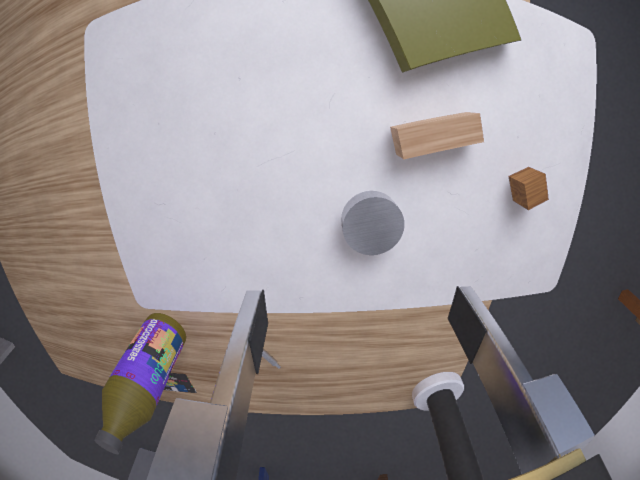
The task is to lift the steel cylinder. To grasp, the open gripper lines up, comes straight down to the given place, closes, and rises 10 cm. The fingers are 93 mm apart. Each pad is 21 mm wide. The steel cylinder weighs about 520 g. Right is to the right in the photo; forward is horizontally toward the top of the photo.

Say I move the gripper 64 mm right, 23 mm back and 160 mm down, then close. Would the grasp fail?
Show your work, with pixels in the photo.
Open fingertips: [357, 224] and [443, 224]
Their height above the table: 13 mm
Way in: a finger hits the steel cylinder at [358, 237].
Answer: Yes

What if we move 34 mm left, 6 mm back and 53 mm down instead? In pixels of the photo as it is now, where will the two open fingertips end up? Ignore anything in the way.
[228, 261] and [370, 262]

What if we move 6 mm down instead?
[268, 300] and [447, 296]

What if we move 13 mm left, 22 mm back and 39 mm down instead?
[258, 296] and [403, 294]

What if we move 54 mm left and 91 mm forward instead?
[129, 121] and [356, 103]

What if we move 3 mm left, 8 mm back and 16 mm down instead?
[267, 299] and [433, 296]

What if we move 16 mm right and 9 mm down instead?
[300, 296] and [471, 291]

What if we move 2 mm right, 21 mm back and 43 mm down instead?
[282, 290] and [424, 288]

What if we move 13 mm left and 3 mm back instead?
[241, 310] and [426, 308]
